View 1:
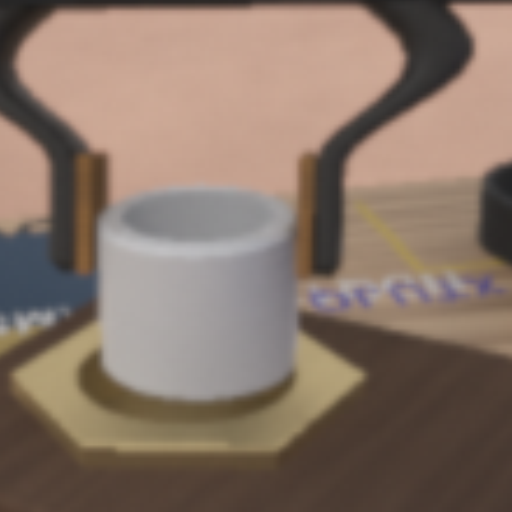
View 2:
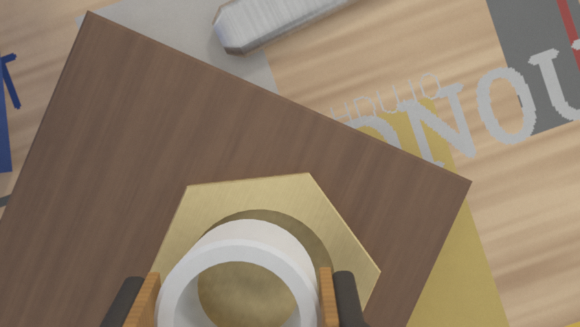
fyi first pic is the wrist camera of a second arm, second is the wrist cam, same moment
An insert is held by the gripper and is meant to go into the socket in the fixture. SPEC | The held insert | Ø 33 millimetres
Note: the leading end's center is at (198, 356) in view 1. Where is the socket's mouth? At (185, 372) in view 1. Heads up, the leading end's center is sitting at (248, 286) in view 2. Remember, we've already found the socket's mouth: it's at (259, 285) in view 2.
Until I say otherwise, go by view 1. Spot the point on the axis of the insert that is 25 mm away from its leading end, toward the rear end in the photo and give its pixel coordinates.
(197, 218)
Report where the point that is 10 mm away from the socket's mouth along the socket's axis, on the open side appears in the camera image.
(184, 319)
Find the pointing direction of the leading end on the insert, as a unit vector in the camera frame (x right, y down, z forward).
[0.05, 0.91, 0.41]
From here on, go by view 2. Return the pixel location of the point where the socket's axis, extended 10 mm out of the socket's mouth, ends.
(256, 297)
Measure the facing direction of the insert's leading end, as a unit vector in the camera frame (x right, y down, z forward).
[0.01, -0.05, 1.00]
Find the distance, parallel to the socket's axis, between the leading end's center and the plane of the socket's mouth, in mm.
3.6 mm
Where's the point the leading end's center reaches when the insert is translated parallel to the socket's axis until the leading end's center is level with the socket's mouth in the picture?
(249, 282)
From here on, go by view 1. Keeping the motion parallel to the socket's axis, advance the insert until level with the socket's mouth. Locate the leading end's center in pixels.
(198, 374)
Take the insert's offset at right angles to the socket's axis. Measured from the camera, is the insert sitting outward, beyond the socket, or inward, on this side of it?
Inward
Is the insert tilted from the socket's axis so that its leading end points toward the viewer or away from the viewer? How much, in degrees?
0 deg
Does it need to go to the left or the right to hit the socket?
left
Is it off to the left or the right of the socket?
right
